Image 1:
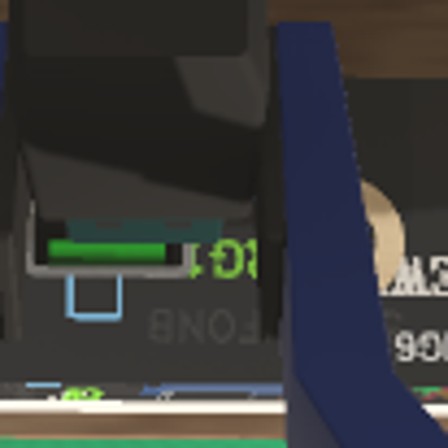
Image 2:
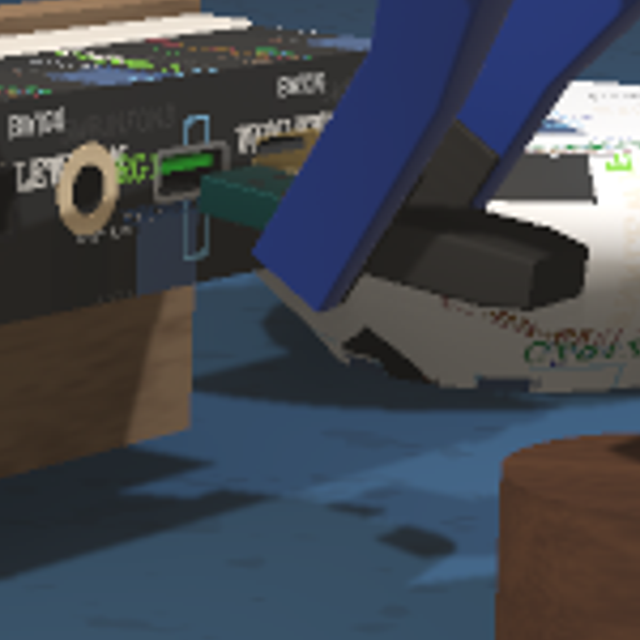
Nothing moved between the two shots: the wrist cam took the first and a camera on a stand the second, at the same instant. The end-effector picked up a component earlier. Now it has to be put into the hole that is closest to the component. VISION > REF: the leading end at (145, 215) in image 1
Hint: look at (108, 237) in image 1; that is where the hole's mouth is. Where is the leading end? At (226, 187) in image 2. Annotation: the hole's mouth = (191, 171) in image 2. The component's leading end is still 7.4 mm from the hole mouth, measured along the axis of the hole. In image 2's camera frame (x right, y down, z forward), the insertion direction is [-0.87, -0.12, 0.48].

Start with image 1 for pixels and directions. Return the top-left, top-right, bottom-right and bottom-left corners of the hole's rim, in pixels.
(33, 207), (183, 209), (183, 268), (32, 266)
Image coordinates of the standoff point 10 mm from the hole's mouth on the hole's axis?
(112, 220)
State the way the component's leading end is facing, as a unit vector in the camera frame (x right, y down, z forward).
[0.00, 0.34, 0.94]
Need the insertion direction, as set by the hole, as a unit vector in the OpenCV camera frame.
[-0.06, 0.23, 0.97]
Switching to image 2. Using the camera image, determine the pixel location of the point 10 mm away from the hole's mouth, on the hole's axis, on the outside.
(258, 181)
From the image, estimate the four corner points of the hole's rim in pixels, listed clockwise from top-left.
(159, 156), (223, 146), (222, 185), (158, 197)
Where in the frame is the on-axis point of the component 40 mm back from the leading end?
(517, 267)
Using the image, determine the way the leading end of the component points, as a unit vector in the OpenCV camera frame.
[-0.89, -0.22, 0.41]
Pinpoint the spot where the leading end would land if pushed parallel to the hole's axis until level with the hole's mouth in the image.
(177, 180)
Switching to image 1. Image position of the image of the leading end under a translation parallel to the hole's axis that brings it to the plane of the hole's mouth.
(140, 228)
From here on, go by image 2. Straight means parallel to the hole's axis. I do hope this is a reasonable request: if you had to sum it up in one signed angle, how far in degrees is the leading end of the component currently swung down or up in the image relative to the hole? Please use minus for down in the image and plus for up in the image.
+6°
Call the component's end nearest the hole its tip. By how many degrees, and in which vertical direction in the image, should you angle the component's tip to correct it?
6° down
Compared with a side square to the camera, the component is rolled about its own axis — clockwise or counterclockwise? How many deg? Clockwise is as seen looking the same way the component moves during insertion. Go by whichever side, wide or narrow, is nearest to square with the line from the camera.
Counterclockwise, 15°
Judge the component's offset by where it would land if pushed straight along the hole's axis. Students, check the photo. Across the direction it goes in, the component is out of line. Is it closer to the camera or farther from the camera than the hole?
Closer
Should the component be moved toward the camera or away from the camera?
away from the camera
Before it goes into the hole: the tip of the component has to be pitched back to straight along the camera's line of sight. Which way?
Away from the lens
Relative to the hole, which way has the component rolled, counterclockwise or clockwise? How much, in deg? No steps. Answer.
0°
